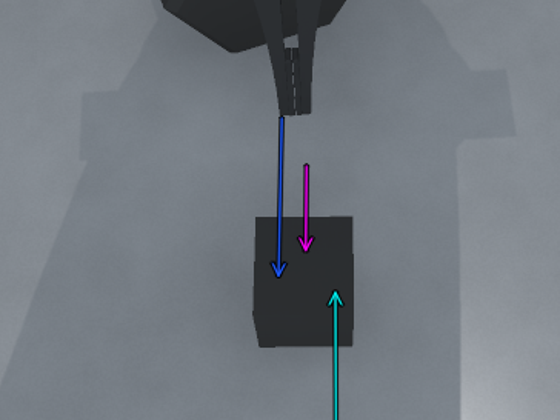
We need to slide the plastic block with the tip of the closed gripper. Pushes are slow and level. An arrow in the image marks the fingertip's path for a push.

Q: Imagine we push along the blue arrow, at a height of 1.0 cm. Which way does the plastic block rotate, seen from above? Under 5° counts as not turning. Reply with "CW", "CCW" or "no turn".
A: CCW
